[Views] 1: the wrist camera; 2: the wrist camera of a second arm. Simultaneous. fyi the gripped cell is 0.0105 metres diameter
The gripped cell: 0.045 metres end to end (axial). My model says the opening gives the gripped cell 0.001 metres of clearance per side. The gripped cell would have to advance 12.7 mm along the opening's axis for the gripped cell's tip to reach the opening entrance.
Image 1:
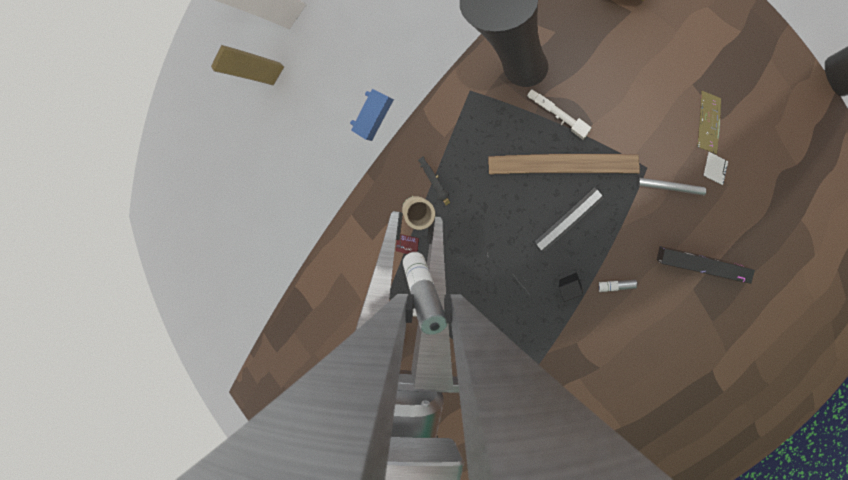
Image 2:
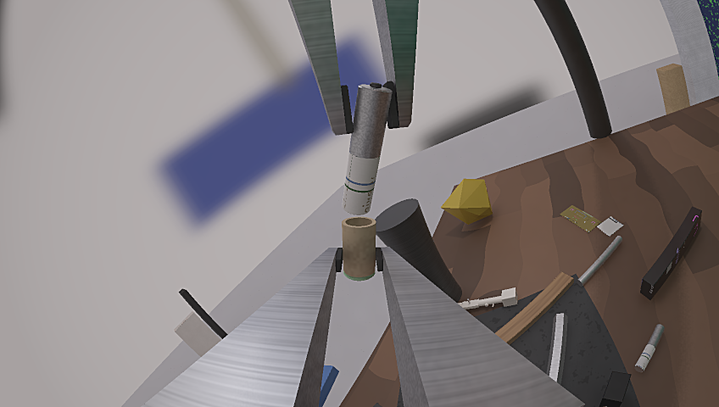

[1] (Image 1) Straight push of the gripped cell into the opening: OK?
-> No. Swing the gripped cell's tail end 6° left and 19° up in the image, pivoting on its tip. Shift the gripped cell 4.0 mm right and 21.3 mm up in the image. Then guide it straight in.
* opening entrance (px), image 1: (419, 214)
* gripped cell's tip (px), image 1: (413, 261)
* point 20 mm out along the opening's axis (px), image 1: (423, 218)
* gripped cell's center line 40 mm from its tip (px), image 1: (431, 318)
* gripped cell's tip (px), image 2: (355, 207)
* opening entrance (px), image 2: (358, 221)
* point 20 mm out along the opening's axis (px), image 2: (358, 178)
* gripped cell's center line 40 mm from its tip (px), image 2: (373, 99)
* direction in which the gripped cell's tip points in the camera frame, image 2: [-0.14, 0.83, 0.53]
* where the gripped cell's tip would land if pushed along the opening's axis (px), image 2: (356, 239)
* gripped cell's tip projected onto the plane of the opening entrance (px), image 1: (412, 255)
